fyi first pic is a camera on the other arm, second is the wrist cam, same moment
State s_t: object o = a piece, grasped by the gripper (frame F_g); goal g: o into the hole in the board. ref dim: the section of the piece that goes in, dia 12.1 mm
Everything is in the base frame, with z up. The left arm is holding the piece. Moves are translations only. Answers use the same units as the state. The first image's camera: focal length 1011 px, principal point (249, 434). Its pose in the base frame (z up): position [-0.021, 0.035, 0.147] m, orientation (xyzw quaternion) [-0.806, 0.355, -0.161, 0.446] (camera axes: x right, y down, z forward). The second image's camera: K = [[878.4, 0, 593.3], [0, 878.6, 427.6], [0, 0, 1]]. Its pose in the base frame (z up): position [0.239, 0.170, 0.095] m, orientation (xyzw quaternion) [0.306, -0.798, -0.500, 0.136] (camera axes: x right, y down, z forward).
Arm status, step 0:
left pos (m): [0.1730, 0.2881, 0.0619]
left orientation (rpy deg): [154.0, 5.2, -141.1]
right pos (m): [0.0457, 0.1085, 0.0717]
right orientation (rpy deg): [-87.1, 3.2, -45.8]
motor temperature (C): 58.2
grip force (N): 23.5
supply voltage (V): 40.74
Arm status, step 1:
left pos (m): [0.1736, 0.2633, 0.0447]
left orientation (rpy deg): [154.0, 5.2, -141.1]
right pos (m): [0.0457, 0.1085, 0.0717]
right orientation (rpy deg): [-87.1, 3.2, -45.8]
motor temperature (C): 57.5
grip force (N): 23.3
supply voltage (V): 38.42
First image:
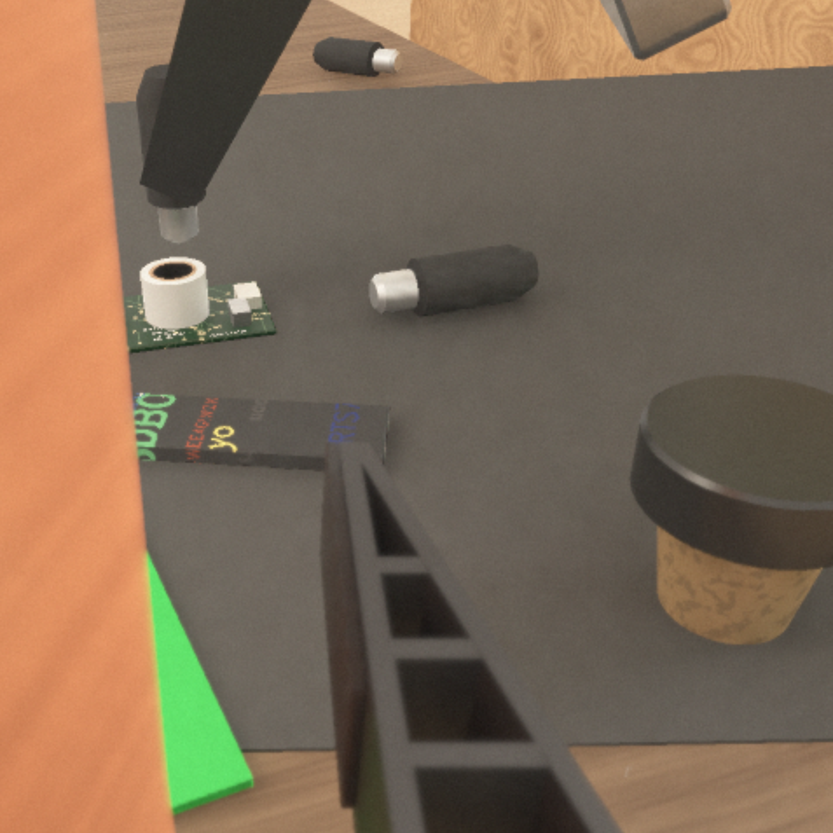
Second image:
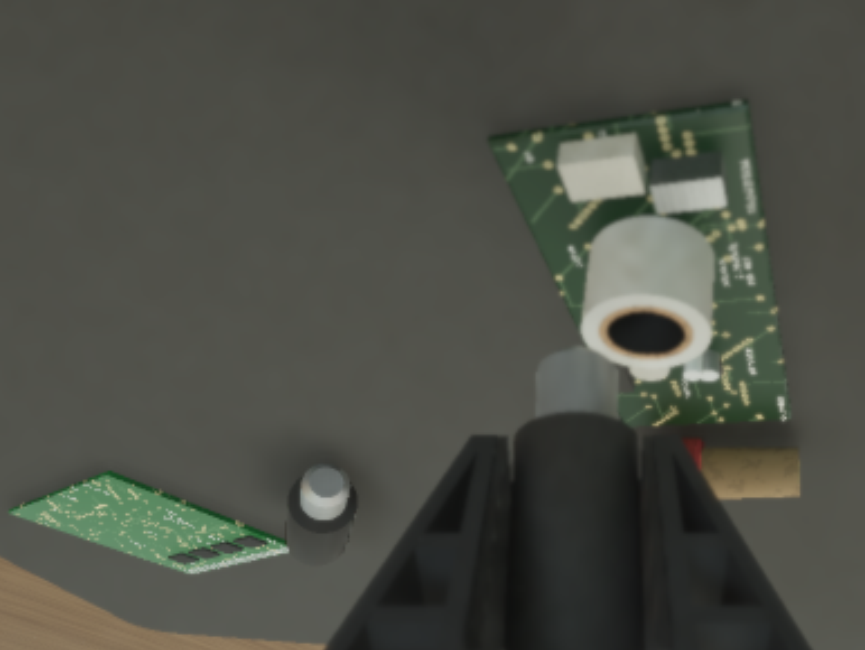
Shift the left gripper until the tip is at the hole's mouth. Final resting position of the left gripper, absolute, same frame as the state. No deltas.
[0.1648, 0.2581, 0.0377]

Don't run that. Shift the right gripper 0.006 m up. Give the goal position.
[0.0457, 0.1085, 0.0777]

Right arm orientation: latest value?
[-87.1, 3.2, -45.8]

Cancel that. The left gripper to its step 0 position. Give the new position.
[0.1730, 0.2881, 0.0619]
